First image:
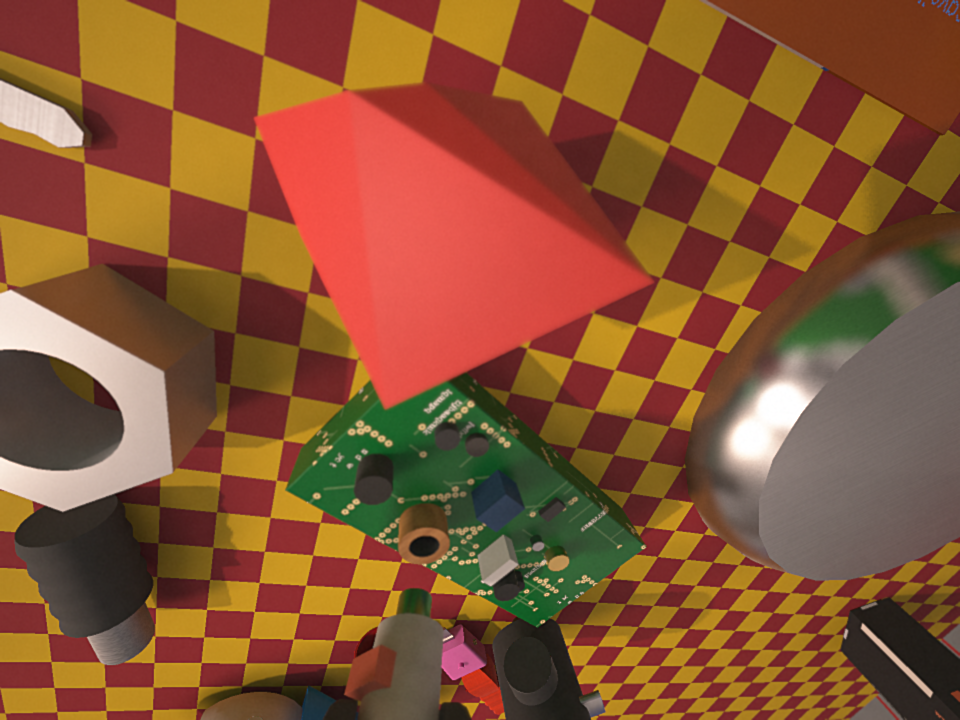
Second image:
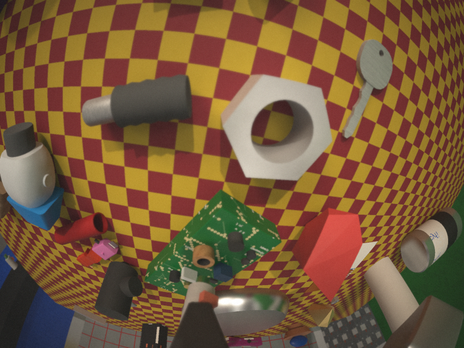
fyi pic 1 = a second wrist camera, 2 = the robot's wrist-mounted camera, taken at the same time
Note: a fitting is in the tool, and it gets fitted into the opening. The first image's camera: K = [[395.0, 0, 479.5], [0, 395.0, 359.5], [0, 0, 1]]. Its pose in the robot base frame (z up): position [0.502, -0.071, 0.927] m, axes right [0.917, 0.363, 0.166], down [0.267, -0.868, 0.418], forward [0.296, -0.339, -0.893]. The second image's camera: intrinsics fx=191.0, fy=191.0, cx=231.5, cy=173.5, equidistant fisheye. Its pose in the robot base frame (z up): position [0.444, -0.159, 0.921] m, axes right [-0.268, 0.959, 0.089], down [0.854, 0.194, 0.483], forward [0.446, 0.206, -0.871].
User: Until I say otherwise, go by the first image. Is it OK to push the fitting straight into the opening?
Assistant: Not yet. Tilt the fitting's tail end 10° right and 5° closer to the camera, pivoting on its tip. Move the fitting 2.2 mm right. Then guide it straight in.
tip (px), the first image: (415, 596)
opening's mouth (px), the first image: (424, 546)
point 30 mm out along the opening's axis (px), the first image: (431, 698)
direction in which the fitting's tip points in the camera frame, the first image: [0.00, -0.49, 0.87]
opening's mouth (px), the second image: (203, 262)
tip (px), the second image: (203, 279)
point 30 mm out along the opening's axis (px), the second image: (203, 314)
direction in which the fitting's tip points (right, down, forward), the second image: [0.01, -0.34, 0.94]
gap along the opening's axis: 12.3 mm
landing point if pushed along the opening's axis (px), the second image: (203, 259)
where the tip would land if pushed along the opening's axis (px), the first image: (414, 546)
